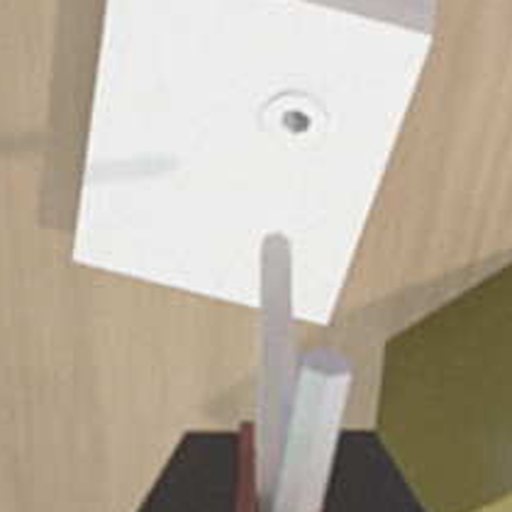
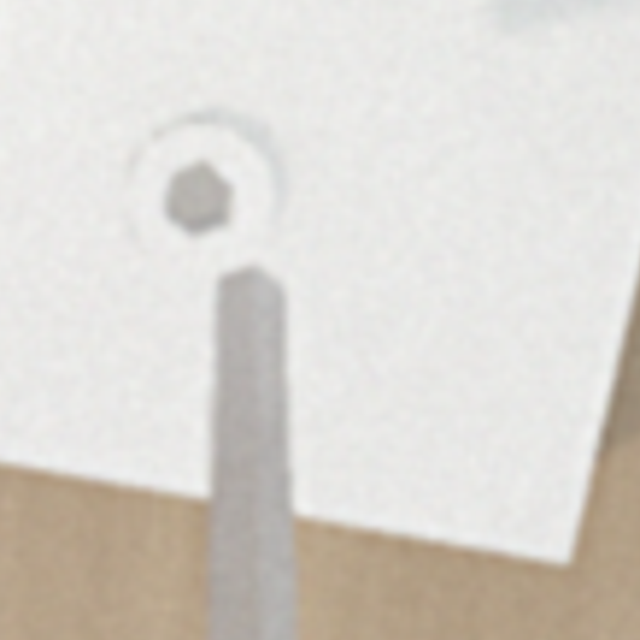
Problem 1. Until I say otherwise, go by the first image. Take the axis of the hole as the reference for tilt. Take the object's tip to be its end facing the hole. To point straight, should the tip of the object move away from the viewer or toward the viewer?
toward
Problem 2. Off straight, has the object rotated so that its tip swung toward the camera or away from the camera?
Away from the camera
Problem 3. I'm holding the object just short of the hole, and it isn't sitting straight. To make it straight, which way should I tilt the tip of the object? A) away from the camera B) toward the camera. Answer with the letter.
B
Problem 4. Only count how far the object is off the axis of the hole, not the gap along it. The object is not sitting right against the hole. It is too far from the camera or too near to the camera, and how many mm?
Too near to the camera, by 1.4 mm.
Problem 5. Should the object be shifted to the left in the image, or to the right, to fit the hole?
It should be shifted to the left.
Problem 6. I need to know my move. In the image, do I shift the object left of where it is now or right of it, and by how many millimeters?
Left of it, 0.7 mm
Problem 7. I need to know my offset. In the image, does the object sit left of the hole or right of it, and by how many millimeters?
Right of it, 0.7 mm
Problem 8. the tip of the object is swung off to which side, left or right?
left
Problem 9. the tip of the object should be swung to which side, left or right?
right
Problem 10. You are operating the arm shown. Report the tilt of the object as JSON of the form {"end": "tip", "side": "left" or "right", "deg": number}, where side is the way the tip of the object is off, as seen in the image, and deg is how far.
{"end": "tip", "side": "left", "deg": 5}
